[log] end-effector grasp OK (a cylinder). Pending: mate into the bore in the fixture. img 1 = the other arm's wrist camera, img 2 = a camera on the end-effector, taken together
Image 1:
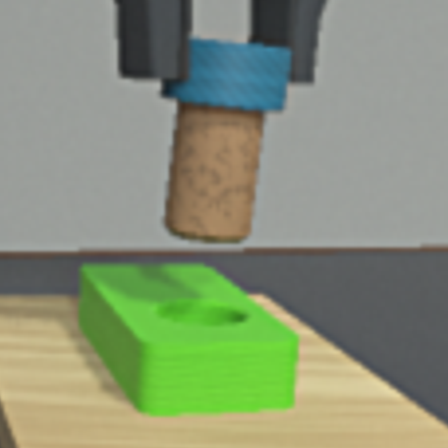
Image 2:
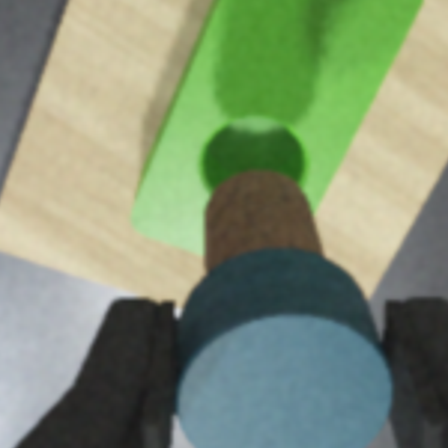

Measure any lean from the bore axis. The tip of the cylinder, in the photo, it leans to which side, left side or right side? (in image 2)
left
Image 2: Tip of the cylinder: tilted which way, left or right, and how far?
3° to the left
